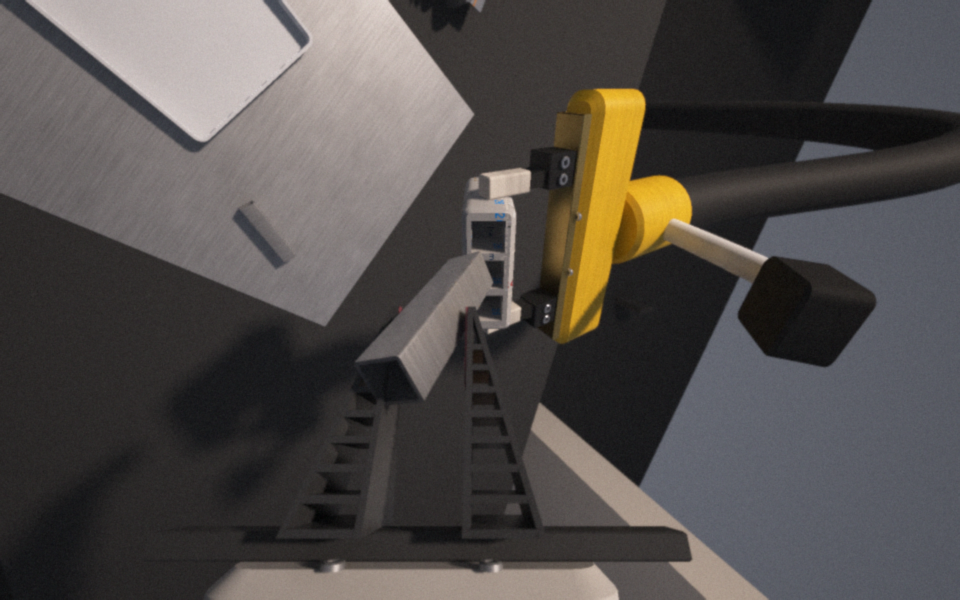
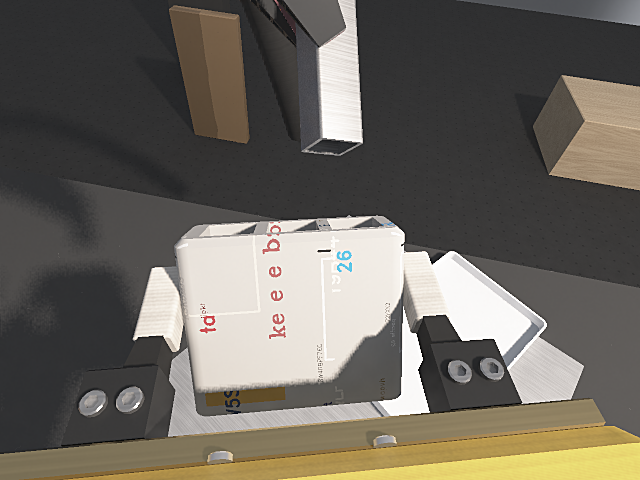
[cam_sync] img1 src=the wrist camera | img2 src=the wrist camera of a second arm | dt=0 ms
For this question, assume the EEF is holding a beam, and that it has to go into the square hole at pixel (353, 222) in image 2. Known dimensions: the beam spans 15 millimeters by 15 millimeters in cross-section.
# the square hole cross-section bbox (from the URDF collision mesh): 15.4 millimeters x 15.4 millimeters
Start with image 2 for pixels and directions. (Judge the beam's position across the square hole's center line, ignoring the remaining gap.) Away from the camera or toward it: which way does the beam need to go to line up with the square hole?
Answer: toward
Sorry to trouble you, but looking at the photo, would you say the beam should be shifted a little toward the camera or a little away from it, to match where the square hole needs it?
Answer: toward
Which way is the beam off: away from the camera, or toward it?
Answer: away
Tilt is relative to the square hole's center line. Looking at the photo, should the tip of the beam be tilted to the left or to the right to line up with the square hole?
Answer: To the left.
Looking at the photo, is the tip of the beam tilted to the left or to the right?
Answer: To the right.
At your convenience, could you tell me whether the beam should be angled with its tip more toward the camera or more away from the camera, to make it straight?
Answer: Away
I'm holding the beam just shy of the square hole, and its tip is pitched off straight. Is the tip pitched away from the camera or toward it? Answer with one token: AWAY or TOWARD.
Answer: TOWARD
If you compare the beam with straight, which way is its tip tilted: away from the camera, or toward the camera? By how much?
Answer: Toward the camera, 17 degrees
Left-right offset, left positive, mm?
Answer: 6.5 mm
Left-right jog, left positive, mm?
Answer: -6.5 mm
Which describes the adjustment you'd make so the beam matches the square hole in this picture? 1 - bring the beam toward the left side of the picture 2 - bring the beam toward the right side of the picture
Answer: 2
